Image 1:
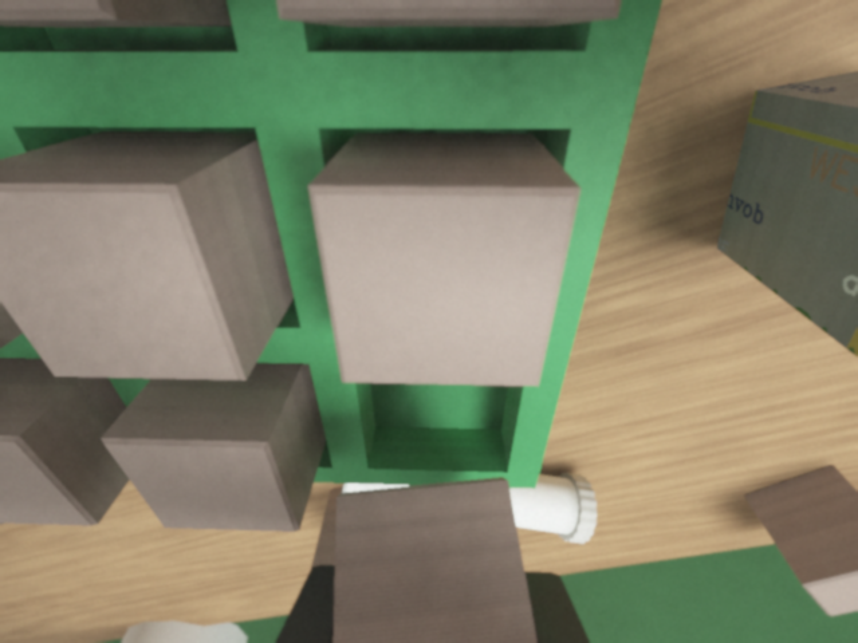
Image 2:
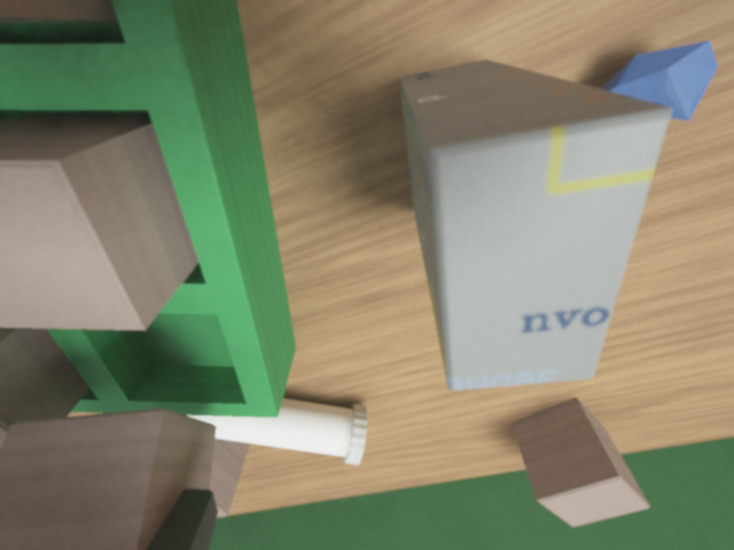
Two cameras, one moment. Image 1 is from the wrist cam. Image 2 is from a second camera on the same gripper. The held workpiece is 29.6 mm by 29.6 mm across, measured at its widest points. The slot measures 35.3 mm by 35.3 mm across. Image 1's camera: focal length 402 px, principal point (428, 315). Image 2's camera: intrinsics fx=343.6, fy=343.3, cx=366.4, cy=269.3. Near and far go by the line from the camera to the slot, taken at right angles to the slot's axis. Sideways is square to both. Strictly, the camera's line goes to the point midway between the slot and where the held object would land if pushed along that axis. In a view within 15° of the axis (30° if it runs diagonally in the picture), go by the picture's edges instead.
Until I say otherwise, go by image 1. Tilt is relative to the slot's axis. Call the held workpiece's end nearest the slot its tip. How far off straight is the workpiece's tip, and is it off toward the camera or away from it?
25°, toward the camera
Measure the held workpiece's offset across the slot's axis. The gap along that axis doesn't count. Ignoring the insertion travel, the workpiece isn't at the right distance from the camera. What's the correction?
Bring it closer to the camera.
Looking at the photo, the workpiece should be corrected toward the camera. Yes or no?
Yes
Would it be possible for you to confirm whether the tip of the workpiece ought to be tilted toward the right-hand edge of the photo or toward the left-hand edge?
It ought to be tilted toward the right-hand edge.
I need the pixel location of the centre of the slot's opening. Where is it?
(438, 424)
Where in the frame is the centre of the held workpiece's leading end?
(423, 494)
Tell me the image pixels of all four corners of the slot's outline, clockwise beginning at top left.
(352, 364), (527, 367), (507, 472), (367, 469)
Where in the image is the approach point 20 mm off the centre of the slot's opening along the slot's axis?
(437, 508)
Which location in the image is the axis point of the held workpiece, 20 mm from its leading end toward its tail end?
(432, 614)
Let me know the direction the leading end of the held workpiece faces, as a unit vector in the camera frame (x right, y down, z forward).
[-0.09, -0.86, 0.50]
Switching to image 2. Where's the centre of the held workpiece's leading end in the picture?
(131, 422)
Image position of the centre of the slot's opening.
(167, 362)
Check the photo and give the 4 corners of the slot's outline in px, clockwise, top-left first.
(69, 311), (216, 314), (246, 404), (128, 401)
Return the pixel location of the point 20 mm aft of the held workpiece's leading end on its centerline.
(107, 525)
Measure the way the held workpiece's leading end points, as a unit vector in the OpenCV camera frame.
[-0.09, -0.86, 0.50]
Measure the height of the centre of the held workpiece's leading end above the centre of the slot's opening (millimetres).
14 mm
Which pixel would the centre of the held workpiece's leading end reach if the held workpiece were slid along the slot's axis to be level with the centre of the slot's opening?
(162, 373)
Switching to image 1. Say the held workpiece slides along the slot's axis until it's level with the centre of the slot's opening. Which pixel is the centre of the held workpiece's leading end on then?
(425, 436)
